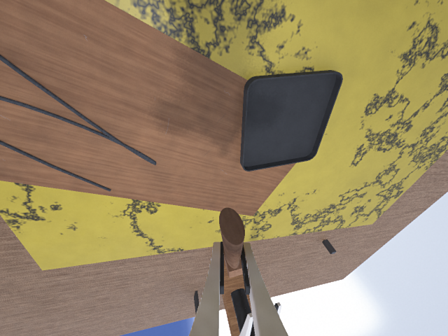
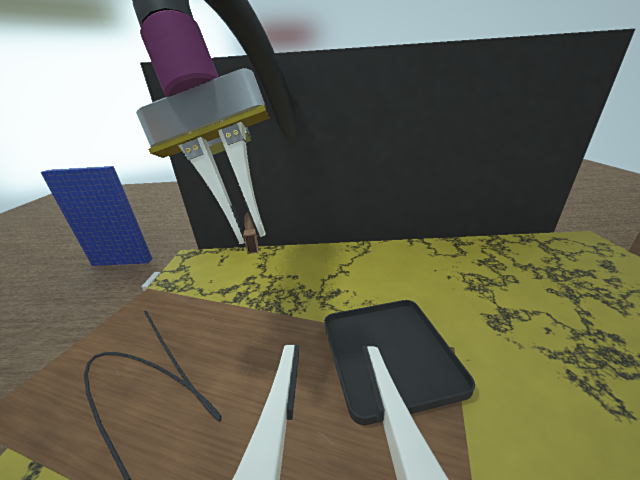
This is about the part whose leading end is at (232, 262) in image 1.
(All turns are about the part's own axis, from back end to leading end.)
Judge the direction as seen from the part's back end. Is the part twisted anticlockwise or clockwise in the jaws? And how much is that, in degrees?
anticlockwise, 15°
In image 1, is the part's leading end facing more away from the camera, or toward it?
away
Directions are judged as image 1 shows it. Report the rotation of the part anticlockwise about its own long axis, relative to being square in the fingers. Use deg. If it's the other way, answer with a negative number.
+15
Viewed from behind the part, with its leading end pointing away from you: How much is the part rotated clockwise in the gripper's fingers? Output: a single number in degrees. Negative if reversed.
-15
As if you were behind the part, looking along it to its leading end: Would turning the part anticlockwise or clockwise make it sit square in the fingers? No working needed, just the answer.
clockwise
